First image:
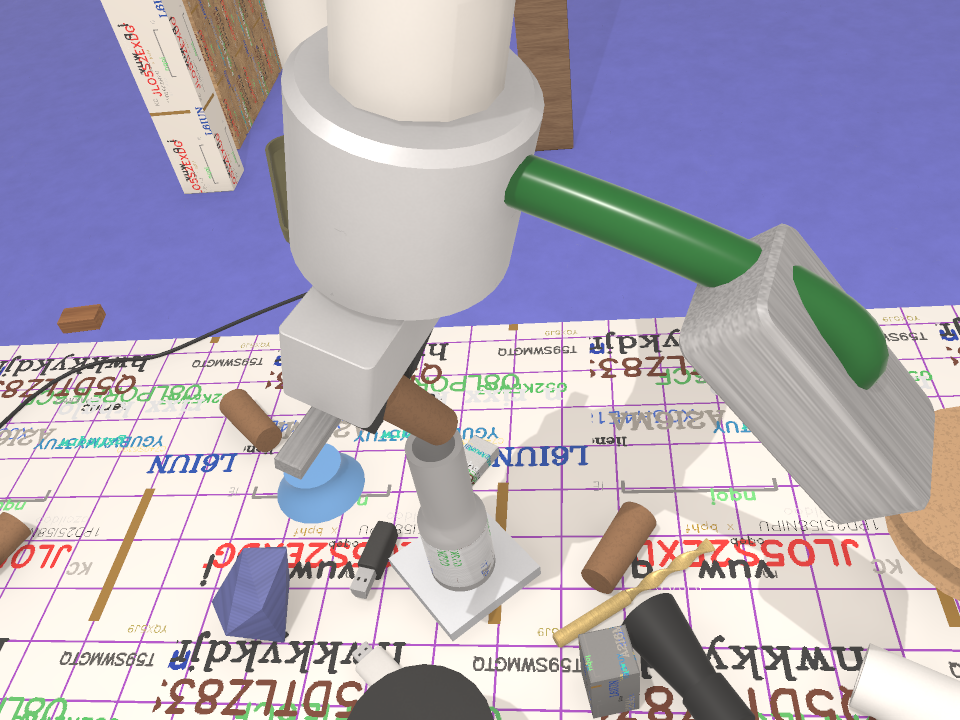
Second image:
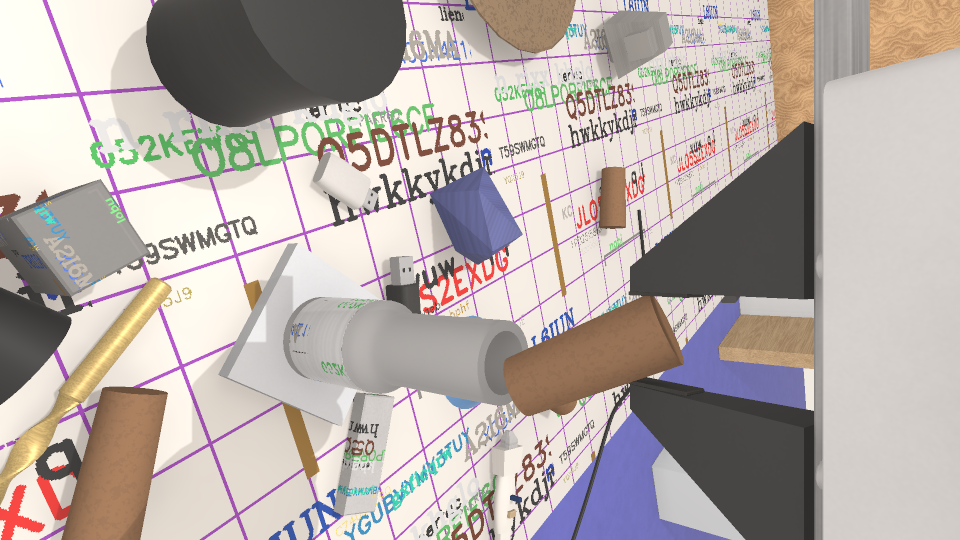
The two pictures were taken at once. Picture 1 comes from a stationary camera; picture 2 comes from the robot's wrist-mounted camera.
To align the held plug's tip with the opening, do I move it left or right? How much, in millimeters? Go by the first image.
left, 4.5 mm

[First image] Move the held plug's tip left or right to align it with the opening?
left

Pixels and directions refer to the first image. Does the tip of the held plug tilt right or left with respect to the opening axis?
right

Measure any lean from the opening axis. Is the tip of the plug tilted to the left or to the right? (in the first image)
The tip is tilted to the right.

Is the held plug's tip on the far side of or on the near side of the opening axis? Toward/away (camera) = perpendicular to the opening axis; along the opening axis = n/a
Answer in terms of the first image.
far side

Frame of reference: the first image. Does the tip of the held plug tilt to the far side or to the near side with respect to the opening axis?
far side

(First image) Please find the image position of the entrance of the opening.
(433, 444)

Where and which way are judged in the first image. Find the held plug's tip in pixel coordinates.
(440, 425)

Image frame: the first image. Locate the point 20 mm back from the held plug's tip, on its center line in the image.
(412, 408)

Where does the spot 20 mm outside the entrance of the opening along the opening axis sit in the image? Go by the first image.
(425, 411)

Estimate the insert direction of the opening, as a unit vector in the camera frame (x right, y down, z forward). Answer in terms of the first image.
[0.12, 0.71, 0.69]

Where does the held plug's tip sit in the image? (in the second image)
(519, 386)

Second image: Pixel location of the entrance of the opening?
(504, 362)

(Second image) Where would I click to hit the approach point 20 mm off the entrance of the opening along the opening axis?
(568, 371)

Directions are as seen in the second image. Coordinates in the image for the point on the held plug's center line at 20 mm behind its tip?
(587, 359)

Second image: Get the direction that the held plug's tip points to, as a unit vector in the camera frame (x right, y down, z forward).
[-0.83, 0.42, 0.36]

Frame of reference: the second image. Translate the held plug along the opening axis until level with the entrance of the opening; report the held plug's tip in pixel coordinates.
(500, 383)

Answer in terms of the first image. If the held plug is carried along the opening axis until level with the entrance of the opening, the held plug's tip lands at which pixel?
(442, 436)

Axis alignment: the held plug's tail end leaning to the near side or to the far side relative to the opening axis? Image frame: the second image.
far side
